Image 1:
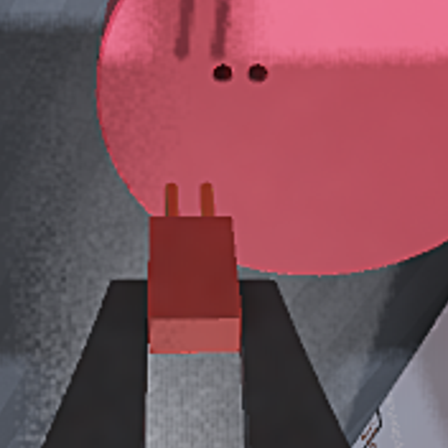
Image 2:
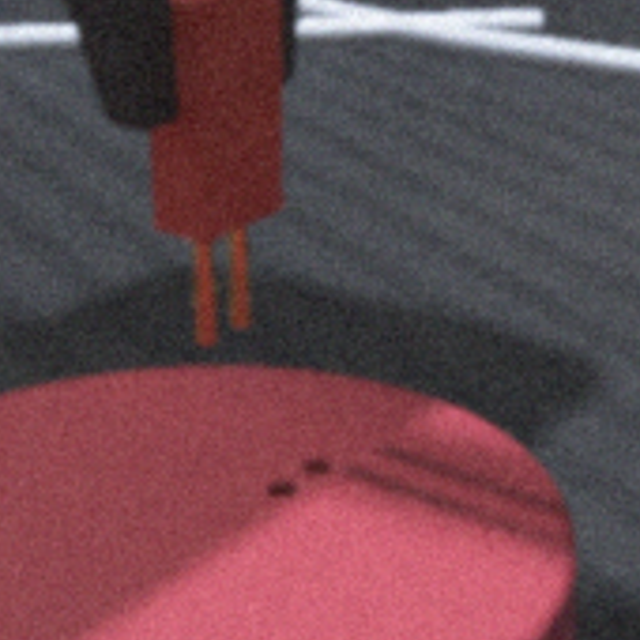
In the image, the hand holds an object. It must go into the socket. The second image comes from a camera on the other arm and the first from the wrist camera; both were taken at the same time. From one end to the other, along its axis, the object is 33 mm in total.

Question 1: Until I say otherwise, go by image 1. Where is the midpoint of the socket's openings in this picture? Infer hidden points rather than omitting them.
(240, 73)
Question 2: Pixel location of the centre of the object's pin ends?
(188, 188)
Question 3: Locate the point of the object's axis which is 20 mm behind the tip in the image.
(192, 270)
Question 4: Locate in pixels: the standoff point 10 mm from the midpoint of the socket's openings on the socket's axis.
(243, 110)
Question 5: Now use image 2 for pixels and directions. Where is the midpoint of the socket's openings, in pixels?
(301, 477)
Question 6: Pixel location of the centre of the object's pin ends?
(224, 331)
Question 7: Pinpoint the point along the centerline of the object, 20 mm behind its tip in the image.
(217, 132)
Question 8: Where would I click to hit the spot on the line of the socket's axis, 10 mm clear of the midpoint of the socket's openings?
(295, 376)
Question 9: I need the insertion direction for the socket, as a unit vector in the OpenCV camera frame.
[0.01, 0.90, 0.43]
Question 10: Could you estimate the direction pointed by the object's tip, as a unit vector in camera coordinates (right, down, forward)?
[-0.05, 0.88, 0.47]
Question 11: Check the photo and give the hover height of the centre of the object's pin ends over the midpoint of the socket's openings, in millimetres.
8.5
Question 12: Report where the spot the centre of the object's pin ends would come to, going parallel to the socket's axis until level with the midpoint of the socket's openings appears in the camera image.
(230, 411)
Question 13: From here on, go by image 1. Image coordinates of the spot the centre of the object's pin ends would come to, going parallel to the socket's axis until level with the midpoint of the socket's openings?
(188, 154)
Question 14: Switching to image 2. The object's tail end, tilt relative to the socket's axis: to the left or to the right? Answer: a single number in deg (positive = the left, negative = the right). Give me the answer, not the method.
-3
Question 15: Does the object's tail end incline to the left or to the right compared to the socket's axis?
Right
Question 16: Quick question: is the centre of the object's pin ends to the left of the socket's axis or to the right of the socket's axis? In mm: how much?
6.2 mm left
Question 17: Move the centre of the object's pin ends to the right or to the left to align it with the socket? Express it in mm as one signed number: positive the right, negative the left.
6.2
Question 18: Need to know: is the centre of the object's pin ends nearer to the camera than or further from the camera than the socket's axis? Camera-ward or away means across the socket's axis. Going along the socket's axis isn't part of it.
Further
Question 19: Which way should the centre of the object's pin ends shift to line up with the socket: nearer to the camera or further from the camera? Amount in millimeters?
15.2 mm nearer
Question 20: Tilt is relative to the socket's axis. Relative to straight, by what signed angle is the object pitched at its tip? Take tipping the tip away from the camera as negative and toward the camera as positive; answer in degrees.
-3°
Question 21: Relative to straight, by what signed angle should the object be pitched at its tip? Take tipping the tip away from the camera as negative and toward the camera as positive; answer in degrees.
+3°
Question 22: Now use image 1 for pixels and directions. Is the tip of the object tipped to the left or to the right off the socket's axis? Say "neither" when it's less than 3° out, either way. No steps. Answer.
neither
